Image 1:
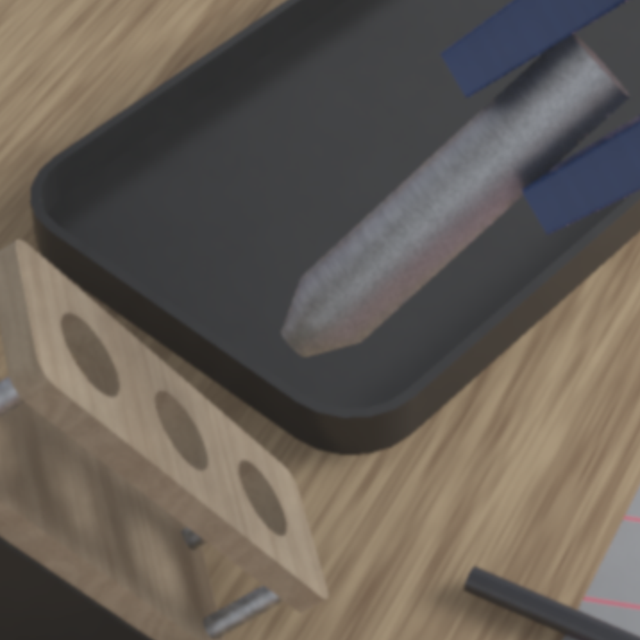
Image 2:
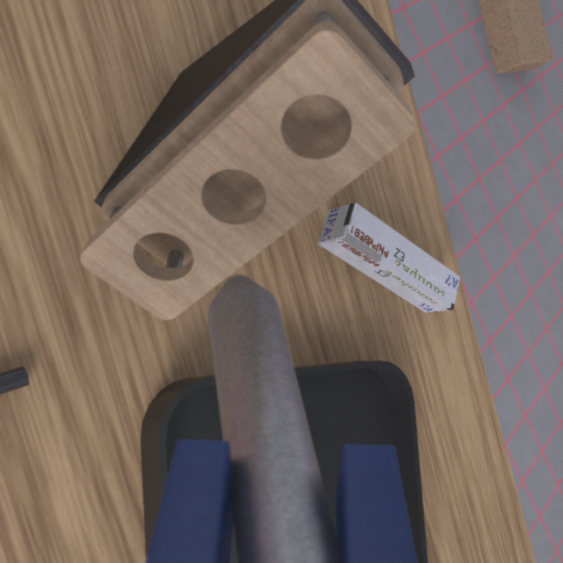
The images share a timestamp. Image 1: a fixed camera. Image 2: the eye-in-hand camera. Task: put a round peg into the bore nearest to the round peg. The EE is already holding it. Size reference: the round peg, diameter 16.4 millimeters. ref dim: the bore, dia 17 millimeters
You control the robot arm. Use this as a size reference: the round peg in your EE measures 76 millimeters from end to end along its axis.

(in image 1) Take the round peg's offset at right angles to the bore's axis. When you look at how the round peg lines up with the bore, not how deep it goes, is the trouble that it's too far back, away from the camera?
Yes
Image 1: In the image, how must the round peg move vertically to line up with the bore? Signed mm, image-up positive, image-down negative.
-3.3 mm
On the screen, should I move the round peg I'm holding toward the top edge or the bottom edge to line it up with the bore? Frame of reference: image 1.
bottom
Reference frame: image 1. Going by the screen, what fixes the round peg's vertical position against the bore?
Bring it lower
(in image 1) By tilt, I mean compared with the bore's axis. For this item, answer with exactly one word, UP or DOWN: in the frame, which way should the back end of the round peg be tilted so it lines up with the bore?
DOWN
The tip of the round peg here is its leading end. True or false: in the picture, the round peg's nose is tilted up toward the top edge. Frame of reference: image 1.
False
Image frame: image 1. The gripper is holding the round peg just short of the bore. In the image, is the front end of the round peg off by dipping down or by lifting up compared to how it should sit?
down
